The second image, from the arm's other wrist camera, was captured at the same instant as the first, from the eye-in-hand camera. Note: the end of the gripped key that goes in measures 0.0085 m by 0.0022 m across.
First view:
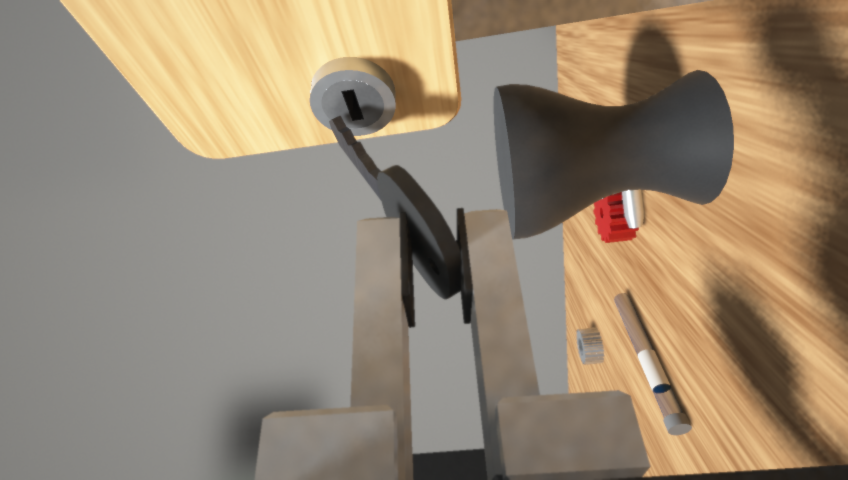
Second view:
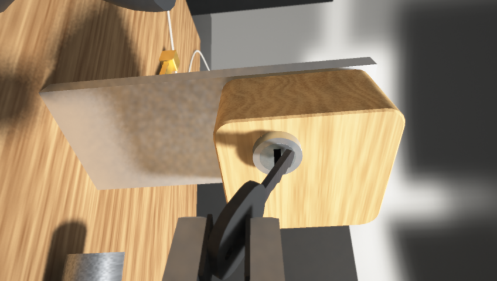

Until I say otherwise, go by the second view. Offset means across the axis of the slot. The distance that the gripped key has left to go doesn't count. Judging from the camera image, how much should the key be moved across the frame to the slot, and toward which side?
5.7 mm toward the left
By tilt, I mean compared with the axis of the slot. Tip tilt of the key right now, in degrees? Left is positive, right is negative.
-29.2°
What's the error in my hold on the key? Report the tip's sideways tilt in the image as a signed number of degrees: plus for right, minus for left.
29.2°
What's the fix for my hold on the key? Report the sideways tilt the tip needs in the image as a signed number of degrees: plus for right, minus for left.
-29.2°
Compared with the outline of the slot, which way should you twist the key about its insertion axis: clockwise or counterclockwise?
Twist it counterclockwise.
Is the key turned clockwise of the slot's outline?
Yes.
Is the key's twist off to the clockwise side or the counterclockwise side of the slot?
clockwise
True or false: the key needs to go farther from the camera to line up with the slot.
True
